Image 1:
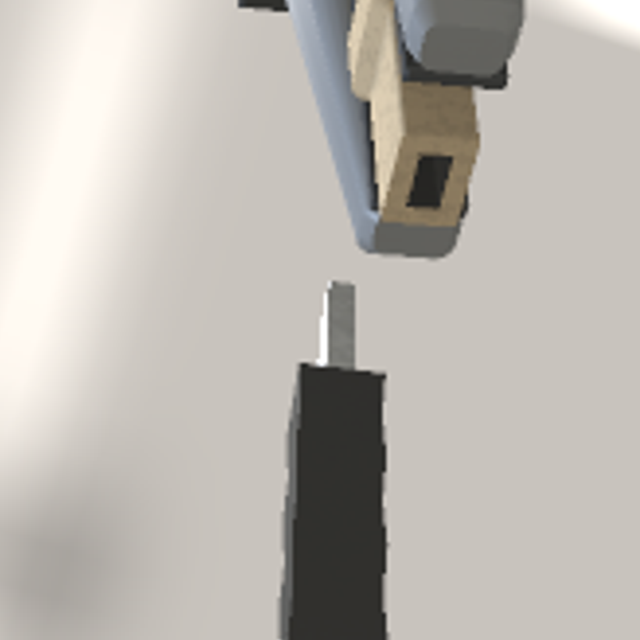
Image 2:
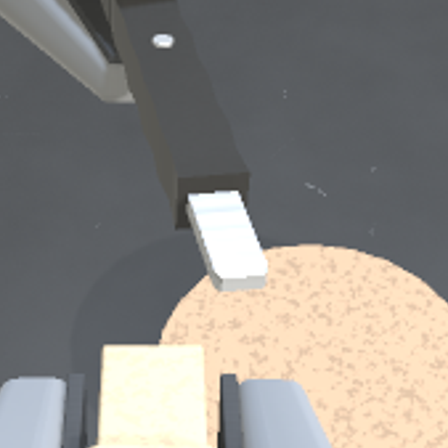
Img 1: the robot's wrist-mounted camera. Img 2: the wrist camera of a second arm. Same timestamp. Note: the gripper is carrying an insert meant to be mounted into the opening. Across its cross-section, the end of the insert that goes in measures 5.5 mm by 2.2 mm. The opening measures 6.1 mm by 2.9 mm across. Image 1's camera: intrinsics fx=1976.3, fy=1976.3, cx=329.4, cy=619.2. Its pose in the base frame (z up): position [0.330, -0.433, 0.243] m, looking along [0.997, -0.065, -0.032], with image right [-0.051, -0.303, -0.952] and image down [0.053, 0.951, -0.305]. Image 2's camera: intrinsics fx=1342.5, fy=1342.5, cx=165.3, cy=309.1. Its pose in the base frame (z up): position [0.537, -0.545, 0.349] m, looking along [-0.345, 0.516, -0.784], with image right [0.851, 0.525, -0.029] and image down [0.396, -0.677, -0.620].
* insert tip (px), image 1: x=337, y=303
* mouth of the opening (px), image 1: x=429, y=182
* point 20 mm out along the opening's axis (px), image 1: x=450, y=363
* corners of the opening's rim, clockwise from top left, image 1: x=420, y=153, x=454, y=156, x=438, y=210, x=405, y=207
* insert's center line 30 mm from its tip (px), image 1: x=332, y=540
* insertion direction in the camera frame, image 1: [-0.05, -0.83, 0.56]
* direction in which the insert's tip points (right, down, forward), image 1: [0.01, -0.70, 0.71]
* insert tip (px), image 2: x=243, y=283
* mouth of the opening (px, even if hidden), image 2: x=152, y=372
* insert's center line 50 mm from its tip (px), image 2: x=151, y=37
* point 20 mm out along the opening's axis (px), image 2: x=153, y=262
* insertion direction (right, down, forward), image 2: [0.00, 0.58, -0.82]
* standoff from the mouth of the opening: 6 mm
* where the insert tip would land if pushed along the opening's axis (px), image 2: x=246, y=318
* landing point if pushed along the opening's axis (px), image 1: x=333, y=252

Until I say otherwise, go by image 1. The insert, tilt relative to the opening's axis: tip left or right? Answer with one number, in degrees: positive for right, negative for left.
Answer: 3

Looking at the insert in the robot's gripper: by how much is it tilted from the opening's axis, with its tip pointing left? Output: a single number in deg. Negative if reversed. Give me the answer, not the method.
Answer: -3

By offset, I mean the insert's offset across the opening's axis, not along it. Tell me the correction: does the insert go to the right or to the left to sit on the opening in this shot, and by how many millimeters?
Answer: To the right, 9 millimeters

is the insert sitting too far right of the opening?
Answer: no

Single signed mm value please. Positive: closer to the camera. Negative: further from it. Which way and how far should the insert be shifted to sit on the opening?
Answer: 7

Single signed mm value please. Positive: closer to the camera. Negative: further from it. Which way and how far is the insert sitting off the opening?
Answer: -7

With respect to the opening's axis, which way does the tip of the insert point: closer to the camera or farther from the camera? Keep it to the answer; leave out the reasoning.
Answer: farther

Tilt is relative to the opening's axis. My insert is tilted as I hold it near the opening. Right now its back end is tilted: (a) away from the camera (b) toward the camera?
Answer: b

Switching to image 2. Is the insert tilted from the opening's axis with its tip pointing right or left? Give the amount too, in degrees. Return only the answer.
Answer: right, 11 deg

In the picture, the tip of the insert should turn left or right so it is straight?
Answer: left

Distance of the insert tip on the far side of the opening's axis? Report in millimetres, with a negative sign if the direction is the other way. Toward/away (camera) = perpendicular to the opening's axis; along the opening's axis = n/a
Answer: -6
